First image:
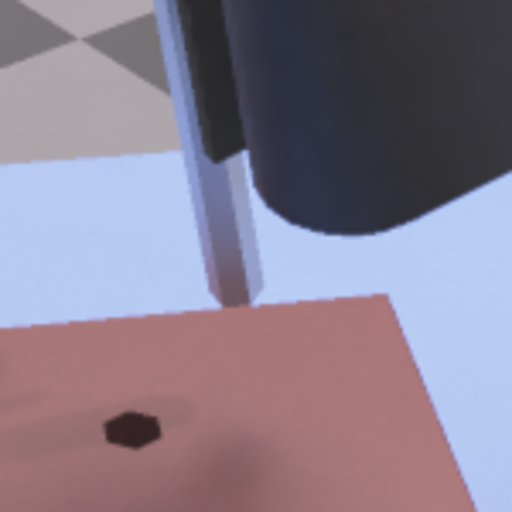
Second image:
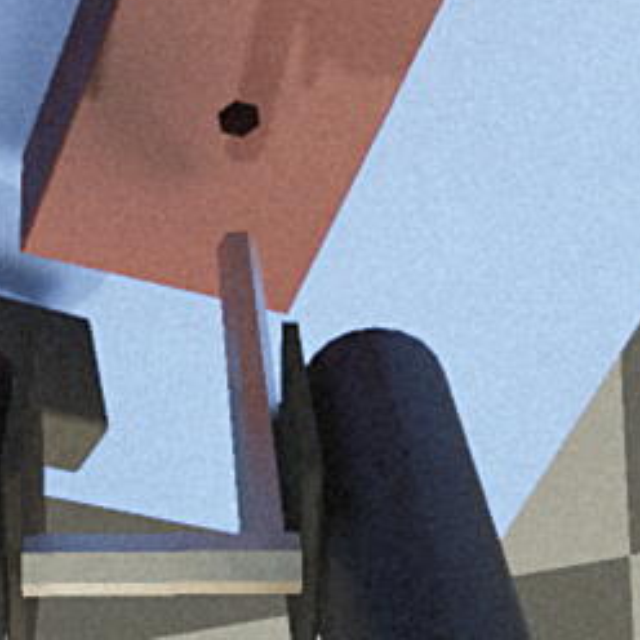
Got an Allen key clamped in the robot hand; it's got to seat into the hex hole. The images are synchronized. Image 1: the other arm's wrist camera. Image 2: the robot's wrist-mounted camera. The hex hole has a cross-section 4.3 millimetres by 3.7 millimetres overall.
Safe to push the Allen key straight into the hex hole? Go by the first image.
No. Swing the Allen key's back end 8.8 deg right and 8.5 deg to the far side, pivoting on its leading end. Twist it 19.4 deg clockwise, as seen from its back end. Shift the Allen key 6.8 mm left and 2.8 mm to the near side. Then slide it straight in.
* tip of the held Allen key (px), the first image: x=237, y=291
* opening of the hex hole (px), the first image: x=132, y=430
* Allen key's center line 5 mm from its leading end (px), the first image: x=227, y=236
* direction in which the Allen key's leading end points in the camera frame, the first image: [0.11, 0.71, 0.70]
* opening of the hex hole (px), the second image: x=239, y=119
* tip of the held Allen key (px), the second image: x=236, y=246
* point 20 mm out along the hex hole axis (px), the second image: x=263, y=255
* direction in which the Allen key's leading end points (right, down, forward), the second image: [-0.01, -0.33, 0.94]
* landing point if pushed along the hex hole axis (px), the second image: x=227, y=183
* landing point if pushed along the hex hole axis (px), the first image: x=234, y=405

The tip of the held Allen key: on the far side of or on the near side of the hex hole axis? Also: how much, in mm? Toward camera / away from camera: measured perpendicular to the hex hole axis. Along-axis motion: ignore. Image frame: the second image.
7.1 mm to the far side

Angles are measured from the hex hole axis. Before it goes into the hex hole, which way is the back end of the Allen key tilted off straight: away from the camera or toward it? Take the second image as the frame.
The back end is tilted 12.2° toward the camera.

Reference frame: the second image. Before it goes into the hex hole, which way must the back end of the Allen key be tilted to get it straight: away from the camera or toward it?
The back end must be tilted 12.2° away from the camera.
